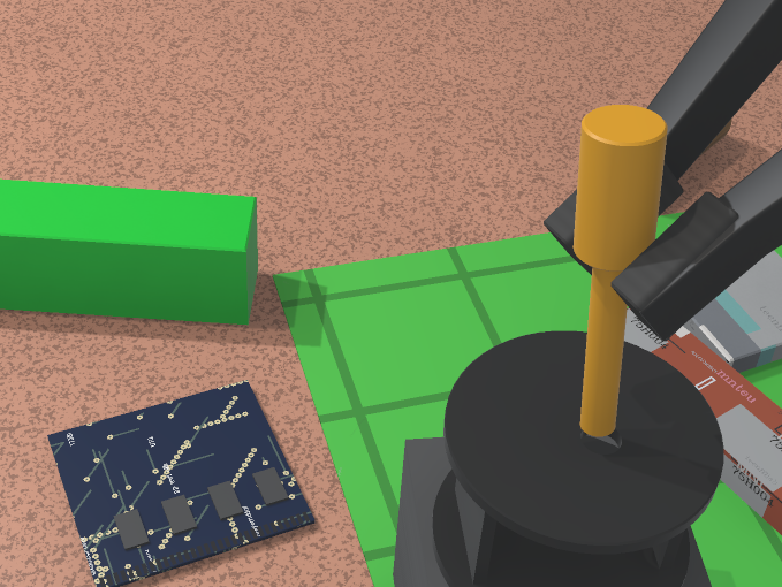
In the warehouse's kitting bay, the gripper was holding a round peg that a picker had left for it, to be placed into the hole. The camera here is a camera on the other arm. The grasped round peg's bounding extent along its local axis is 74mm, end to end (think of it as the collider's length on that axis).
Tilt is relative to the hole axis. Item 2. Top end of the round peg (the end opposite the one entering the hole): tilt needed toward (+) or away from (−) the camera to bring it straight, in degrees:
6°
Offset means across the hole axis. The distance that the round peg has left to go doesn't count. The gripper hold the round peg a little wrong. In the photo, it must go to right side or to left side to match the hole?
Right side
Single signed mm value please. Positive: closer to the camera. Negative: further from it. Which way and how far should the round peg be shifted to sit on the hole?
-1
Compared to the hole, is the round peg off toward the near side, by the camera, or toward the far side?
Toward the near side, 1 mm.
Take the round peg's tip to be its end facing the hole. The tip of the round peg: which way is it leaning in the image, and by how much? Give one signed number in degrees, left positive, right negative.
-6°
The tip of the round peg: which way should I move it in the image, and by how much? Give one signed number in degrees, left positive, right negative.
6°
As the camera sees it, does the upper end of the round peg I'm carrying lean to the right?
No
